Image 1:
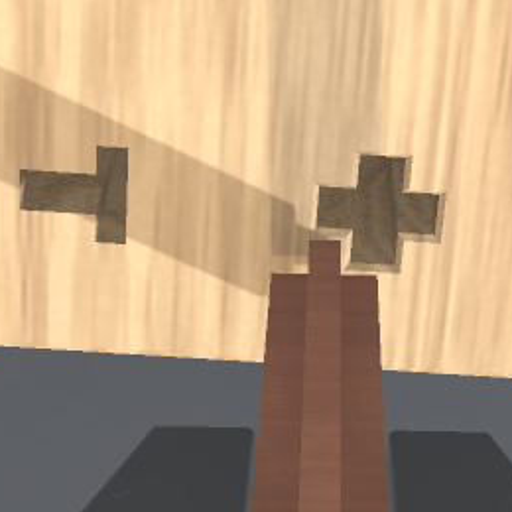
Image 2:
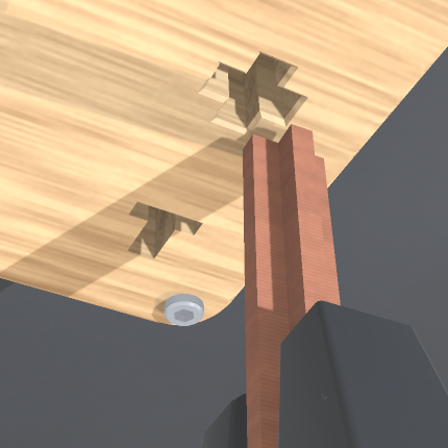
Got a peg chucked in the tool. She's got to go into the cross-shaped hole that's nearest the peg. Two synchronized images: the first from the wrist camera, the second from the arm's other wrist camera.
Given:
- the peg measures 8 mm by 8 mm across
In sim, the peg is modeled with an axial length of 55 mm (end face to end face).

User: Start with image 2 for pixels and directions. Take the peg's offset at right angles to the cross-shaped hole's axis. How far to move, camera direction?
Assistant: 6 mm toward the camera.
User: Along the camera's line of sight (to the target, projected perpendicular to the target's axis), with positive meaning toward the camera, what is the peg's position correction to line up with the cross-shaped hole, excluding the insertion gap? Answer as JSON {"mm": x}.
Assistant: {"mm": 6}
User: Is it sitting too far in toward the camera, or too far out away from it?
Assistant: Too far out away from it
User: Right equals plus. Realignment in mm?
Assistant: -2 mm
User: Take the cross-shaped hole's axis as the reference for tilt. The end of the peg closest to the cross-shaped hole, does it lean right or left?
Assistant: It leans right.
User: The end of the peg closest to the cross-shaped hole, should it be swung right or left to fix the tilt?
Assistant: It should be swung left.
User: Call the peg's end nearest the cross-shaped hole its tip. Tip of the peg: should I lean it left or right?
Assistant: Left.
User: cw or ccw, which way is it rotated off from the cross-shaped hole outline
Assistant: ccw
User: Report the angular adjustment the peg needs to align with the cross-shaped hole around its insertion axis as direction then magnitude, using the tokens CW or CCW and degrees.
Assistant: CW 3
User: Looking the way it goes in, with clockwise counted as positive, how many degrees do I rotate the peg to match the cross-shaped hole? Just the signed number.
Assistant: +3
